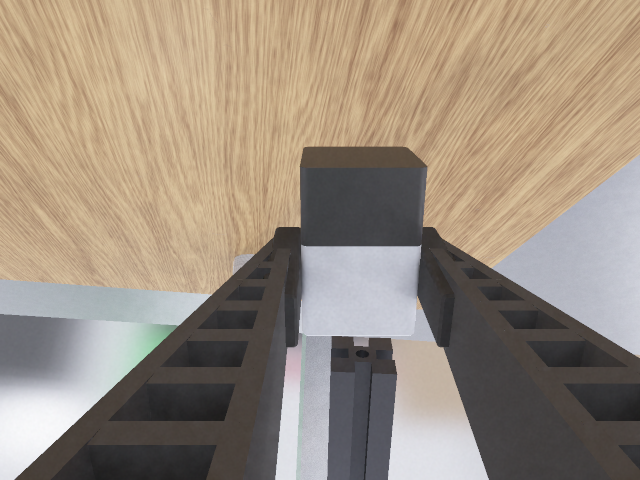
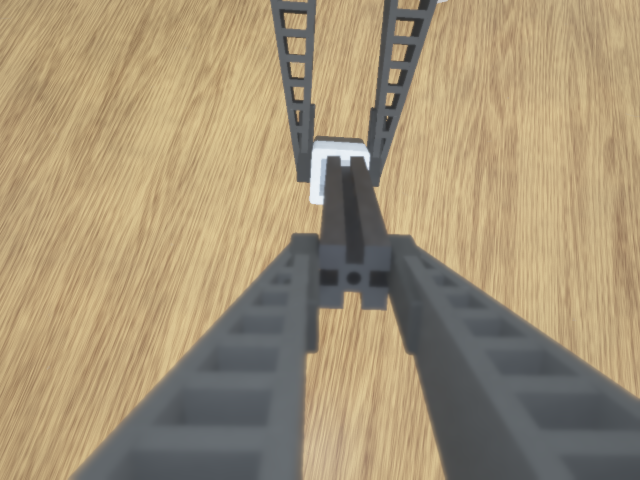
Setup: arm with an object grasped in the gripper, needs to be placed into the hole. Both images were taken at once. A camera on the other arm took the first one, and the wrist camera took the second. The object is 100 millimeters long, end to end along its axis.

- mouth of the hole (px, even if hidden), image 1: (354, 309)
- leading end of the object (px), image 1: (362, 353)
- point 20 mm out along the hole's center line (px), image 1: (352, 378)
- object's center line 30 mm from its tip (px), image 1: (356, 451)
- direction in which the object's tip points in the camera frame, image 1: [0.02, -0.94, -0.35]
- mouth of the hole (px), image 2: (339, 178)
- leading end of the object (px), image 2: (344, 174)
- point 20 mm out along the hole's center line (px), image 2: (340, 190)
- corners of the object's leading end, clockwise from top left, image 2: (326, 155), (363, 156), (362, 192), (326, 191)
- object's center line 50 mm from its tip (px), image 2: (347, 209)
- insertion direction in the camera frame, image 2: [0.01, -0.36, 0.93]
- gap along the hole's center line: 10 mm
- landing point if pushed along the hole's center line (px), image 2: (343, 168)
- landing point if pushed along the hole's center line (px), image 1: (363, 318)
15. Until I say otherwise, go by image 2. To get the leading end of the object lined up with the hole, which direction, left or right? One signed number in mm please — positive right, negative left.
-2
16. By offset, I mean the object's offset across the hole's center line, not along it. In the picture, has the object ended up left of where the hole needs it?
No
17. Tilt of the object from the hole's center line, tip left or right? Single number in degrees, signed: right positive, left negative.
1
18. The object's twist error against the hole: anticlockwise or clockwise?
The twist error is anticlockwise.
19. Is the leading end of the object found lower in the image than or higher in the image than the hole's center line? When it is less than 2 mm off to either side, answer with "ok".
higher
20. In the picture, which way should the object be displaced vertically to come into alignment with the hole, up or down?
Down
